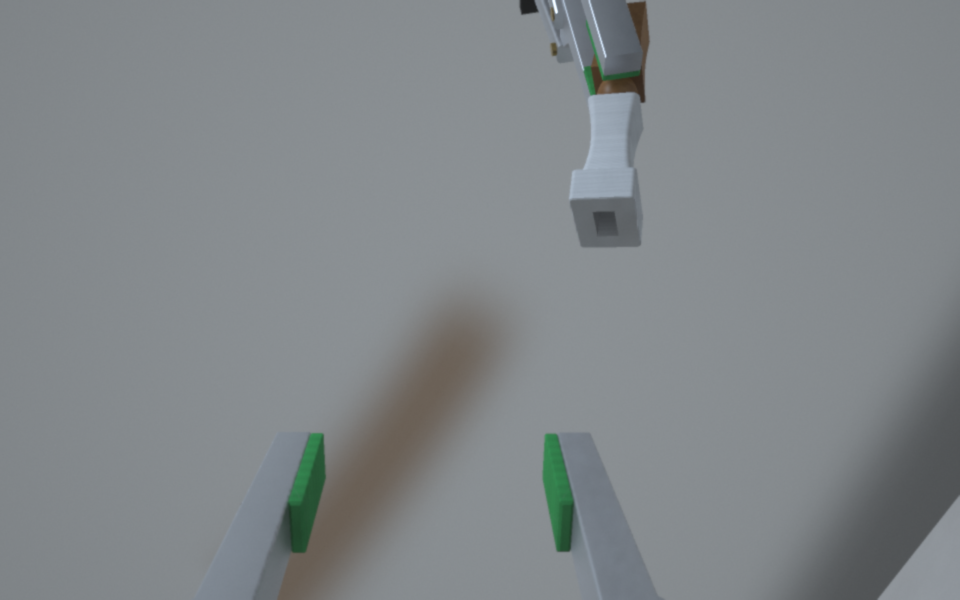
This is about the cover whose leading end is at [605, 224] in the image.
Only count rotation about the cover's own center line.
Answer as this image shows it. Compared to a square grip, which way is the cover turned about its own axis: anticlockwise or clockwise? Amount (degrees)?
anticlockwise, 10.2 degrees
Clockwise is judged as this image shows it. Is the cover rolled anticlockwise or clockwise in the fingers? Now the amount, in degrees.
anticlockwise, 10.2 degrees
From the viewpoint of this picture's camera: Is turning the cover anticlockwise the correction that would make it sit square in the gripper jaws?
no
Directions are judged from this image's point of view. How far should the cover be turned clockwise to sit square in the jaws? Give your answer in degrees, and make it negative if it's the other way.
10.2
